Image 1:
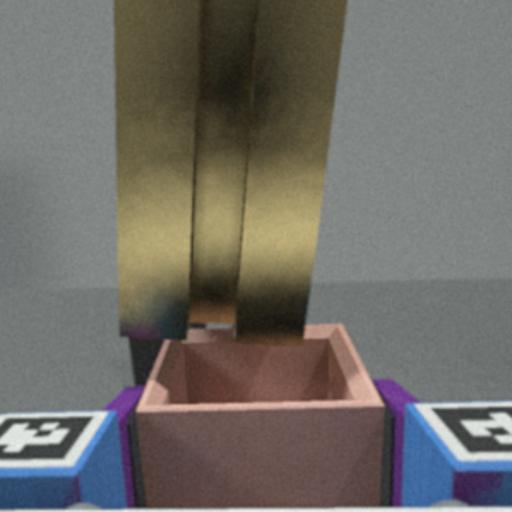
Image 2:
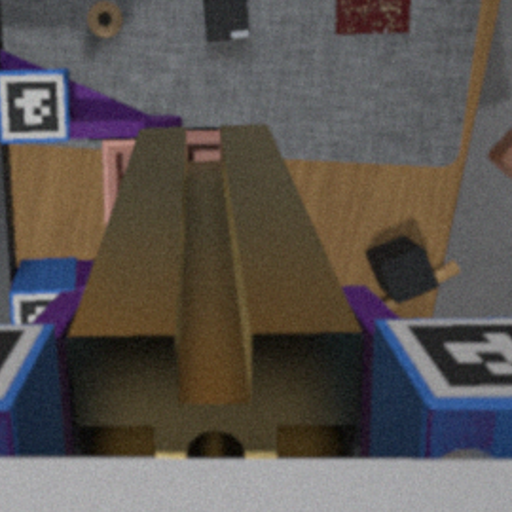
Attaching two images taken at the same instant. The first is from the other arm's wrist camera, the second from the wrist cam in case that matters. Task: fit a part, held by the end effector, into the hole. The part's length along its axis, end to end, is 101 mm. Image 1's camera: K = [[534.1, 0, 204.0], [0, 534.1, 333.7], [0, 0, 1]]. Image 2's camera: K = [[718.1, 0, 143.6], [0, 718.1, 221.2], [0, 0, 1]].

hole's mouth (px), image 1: [255, 359]
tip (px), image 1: [213, 310]
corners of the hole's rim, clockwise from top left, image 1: [181, 334], [328, 328], [357, 394], [159, 399]
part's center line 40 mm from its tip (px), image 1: [226, 75]
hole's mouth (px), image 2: [176, 211]
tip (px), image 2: [204, 187]
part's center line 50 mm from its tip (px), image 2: [208, 269]
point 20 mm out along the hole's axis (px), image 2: [178, 230]
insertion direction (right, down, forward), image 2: [0.02, -0.22, 0.97]
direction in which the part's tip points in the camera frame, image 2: [0.07, -0.34, 0.94]
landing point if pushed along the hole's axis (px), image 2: [202, 182]
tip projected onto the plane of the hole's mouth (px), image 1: [215, 347]

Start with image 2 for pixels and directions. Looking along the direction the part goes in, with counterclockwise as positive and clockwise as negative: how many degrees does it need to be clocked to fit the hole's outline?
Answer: -2°

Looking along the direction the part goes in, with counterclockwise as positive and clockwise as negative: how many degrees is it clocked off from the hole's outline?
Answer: 2°

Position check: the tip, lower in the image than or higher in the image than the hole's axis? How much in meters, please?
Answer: higher, 0.008 m

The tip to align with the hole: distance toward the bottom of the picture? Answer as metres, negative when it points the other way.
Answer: 0.008

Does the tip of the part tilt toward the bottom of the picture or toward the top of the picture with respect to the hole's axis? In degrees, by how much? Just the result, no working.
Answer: up, 7°

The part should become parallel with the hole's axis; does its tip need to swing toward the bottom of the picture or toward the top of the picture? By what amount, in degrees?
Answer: down, 7°

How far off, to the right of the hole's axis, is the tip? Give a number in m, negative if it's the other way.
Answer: 0.007

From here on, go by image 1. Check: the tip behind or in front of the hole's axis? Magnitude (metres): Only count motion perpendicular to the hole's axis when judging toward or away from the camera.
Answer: behind, 0.007 m

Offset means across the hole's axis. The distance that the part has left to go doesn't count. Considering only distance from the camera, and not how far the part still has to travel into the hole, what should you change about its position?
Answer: Move it closer to the camera
